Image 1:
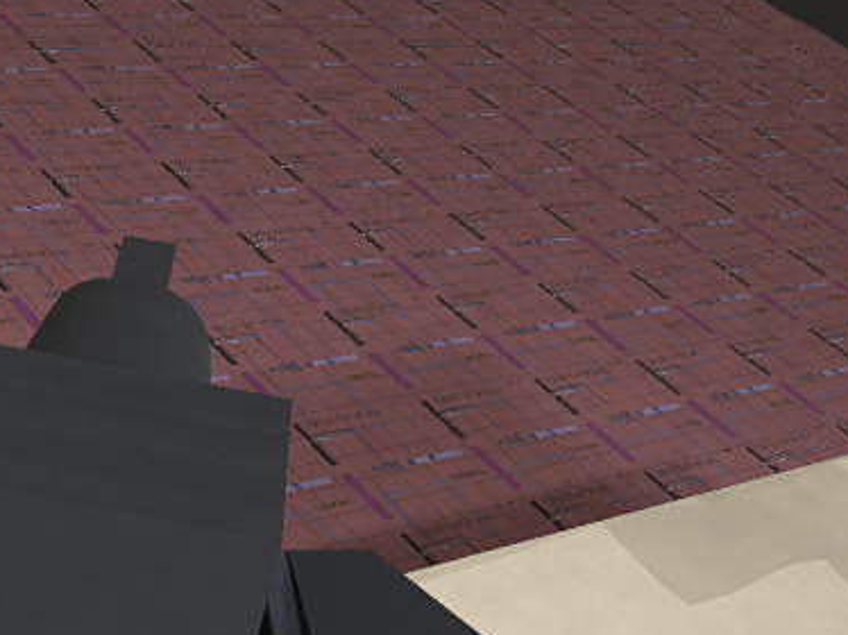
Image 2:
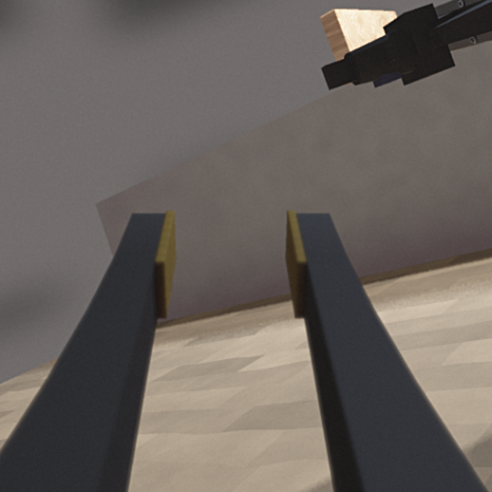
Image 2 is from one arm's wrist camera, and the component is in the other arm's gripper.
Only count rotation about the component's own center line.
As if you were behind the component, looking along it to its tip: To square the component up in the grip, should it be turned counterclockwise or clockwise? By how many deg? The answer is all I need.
counterclockwise, 6°

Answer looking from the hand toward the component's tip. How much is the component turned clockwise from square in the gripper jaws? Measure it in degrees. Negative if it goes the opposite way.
6

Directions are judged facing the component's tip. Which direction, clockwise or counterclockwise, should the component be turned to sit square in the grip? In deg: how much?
clockwise, 6°
